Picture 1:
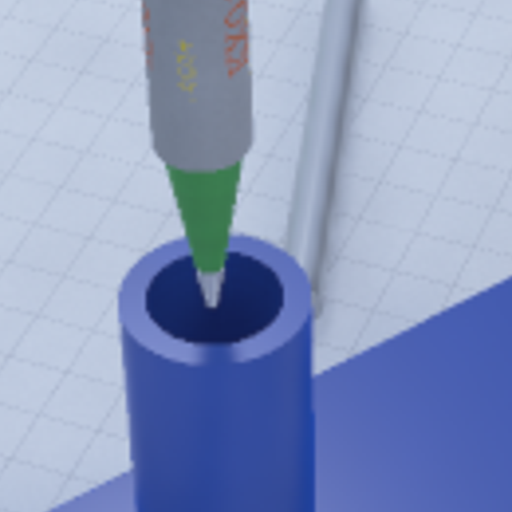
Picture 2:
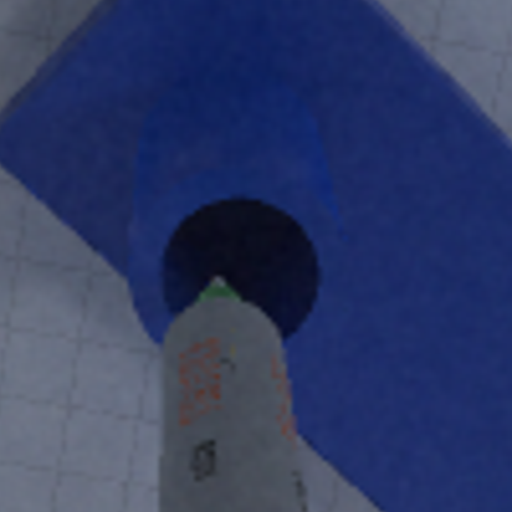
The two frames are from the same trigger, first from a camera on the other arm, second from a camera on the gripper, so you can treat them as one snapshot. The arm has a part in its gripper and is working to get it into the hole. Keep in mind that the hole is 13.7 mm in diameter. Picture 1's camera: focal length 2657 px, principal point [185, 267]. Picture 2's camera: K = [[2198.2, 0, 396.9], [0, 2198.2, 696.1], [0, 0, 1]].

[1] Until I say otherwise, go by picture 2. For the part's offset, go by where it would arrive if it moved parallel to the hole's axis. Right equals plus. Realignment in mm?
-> 1.9 mm
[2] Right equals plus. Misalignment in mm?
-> -1.9 mm
